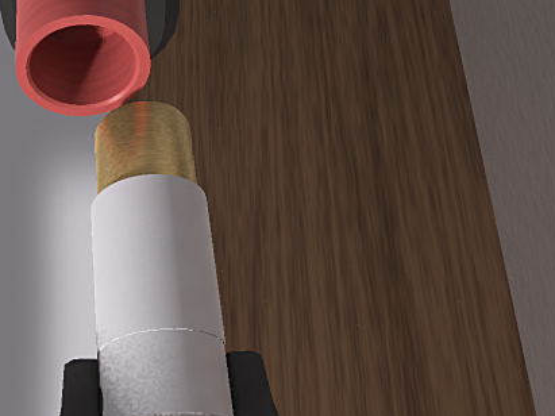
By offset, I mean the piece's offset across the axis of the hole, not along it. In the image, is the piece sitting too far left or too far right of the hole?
Right

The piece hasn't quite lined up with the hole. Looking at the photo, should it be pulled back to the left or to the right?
It should be pulled back to the left.

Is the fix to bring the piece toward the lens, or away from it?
Toward the lens, 11.8 mm.

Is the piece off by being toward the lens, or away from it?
Away from the lens, 11.8 mm.

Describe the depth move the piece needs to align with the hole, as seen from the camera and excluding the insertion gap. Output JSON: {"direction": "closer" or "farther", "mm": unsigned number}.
{"direction": "closer", "mm": 11.8}

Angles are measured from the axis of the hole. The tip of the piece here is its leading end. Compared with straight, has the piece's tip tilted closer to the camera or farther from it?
Closer to the camera.

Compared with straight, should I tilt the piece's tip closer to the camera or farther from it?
Farther from the camera.
